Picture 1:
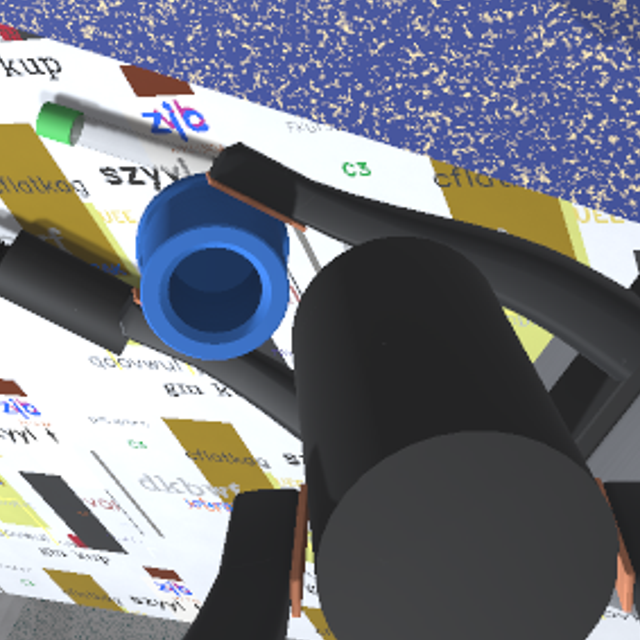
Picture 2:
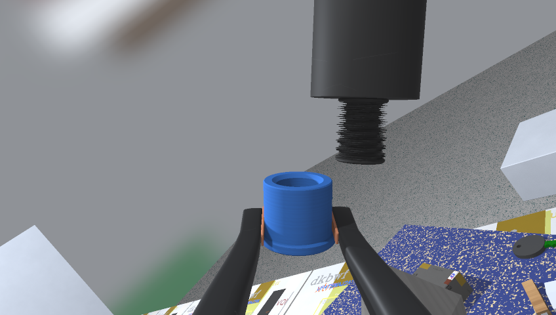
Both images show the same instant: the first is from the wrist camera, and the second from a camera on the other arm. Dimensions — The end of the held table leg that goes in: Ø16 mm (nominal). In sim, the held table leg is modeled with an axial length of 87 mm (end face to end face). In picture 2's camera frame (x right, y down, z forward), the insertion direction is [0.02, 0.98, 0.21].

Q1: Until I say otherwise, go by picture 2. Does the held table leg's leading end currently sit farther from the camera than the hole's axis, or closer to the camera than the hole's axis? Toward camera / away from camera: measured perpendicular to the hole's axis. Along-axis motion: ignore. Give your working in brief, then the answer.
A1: Picture 2: tip at [359, 161], hole at [297, 179]
Picture 1: tip at [384, 294], hole at [215, 294]
Let g be the gap along the axis, d the offset away from picture 2's camera, and s the offset to the right in picture 2
s ≈ 21.2 mm
In picture 2 it looks 5.8 mm out along the axis: 0.96 g + 0.26 d - 0.02 s = 5.8
In picture 1 it looks 28.2 mm across the axis (right is positive): -0.75 d + 0.66 s = 28.2
Solving: g = 11.6 mm, d = -18.9 mm
So: closer
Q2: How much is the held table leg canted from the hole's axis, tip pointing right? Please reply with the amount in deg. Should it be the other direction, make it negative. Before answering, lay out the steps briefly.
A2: Tip at [359, 161]
30 mm back along its center line: [365, 64]
If it were straight, that would be at [362, 63]
The difference has a component of 3.3 px right
At about 3.37 px/mm, that's 3.3 / 3.37 = 1.0 mm
Its back end leans asin(1.0 / 30) = 2° that way, so its tip points left
So: -2
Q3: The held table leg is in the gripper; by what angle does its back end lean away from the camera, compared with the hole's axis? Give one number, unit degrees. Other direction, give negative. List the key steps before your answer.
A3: If it were straight, the held table leg would be seen about 78° from end-on
It's seen about 82° from end-on
Its back end leans 82 - 78 = 4° farther from the camera, so its tip points closer to the camera
So: +4
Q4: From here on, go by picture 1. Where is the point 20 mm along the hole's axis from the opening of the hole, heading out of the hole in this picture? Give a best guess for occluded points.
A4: [218, 344]
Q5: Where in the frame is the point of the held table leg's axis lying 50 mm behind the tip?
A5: [423, 421]
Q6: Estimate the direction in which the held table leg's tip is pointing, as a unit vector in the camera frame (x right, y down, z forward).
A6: [-0.08, -0.35, 0.94]
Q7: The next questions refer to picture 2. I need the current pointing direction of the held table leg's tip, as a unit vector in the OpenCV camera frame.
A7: [-0.03, 0.99, 0.13]
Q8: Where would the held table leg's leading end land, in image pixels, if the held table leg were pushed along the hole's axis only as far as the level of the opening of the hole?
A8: [358, 196]
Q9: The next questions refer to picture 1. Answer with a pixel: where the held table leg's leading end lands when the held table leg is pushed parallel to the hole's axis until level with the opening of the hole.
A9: [375, 267]
